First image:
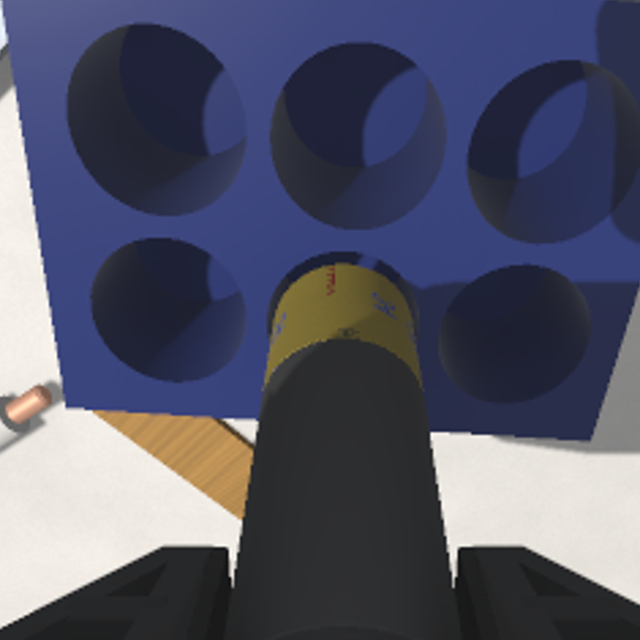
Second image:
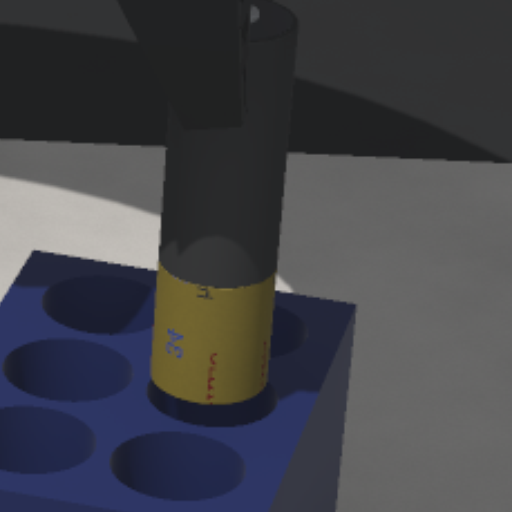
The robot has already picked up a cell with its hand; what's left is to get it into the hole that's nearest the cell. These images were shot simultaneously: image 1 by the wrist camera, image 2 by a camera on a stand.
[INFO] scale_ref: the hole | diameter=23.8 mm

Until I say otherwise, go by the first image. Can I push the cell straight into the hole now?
Yes. It's lined up and straight, so push it straight in.

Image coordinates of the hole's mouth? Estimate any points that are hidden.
[343, 326]

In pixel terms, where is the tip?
[343, 330]

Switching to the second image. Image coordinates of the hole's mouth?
[212, 394]

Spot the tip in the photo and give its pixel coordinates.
[208, 377]

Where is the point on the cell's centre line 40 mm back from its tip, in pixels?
[224, 176]

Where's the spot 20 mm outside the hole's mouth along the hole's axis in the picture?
[220, 296]

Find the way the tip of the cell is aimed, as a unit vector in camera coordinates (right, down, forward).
[-0.08, 0.86, 0.50]

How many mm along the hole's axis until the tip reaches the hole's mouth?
3 mm

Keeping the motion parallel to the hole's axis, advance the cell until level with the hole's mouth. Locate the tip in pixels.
[207, 394]

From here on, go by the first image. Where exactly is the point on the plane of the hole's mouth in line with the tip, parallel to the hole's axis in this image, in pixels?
[343, 320]
